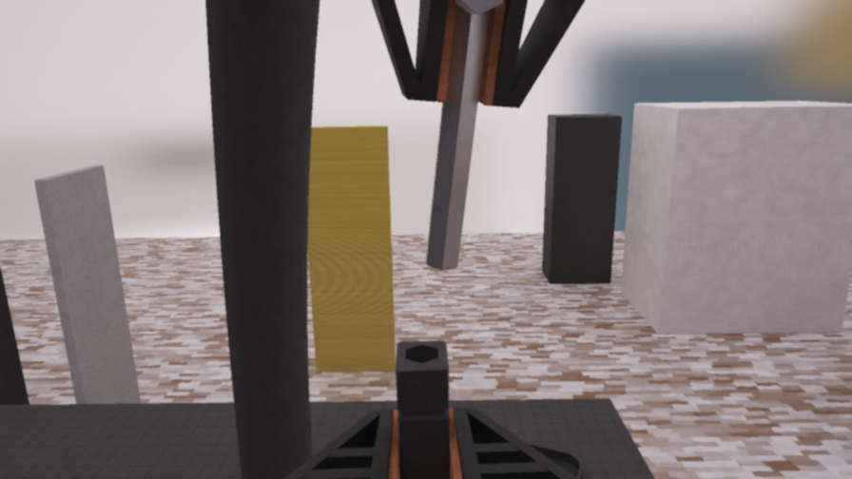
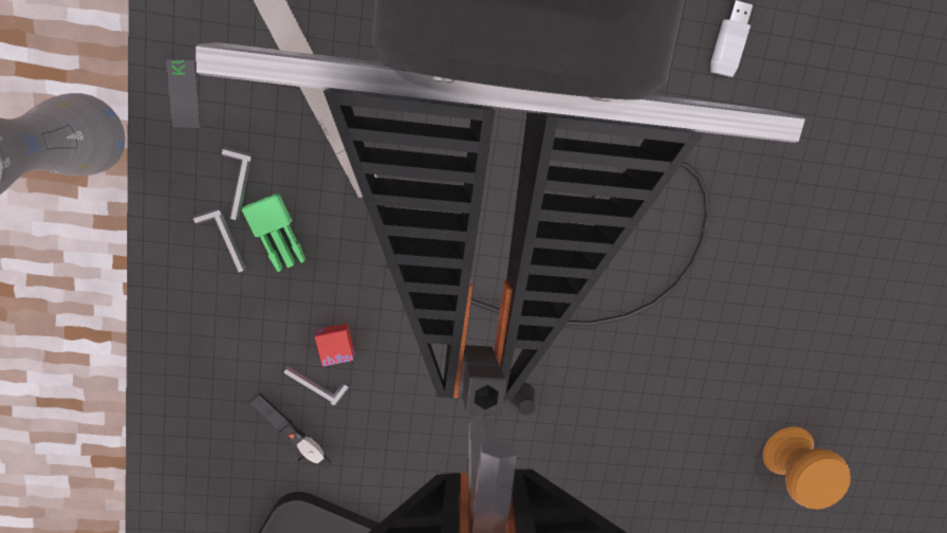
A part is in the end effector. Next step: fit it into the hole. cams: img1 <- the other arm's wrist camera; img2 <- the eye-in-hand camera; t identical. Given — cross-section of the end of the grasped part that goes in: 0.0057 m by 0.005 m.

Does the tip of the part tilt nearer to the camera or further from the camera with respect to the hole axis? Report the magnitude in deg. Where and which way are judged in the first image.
3° further

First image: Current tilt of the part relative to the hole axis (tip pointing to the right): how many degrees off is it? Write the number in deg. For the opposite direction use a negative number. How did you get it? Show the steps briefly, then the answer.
Tip at (441, 263)
30 mm back along its center line: (463, 69)
If it were straight, that would be at (438, 67)
The difference has a component of 24.6 px to the right
At about 7.04 px/mm, that's 24.6 / 7.04 = 3.5 mm
Its rear end leans asin(3.5 / 30) = 7° that way, so its tip points to the left
=> -7
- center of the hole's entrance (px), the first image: (421, 353)
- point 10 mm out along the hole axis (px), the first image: (420, 299)
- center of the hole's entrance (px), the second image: (486, 397)
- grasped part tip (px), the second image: (481, 426)
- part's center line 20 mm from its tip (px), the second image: (483, 472)
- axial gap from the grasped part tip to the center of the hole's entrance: 16.3 mm
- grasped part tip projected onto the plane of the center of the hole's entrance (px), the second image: (472, 394)
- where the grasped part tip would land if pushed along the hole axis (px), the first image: (442, 354)

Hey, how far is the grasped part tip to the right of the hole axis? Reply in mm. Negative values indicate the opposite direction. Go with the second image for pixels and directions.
-3.0

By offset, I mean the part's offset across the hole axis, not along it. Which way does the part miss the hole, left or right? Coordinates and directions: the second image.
left

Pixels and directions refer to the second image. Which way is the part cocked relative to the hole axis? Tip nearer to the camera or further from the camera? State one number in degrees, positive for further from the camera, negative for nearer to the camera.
5
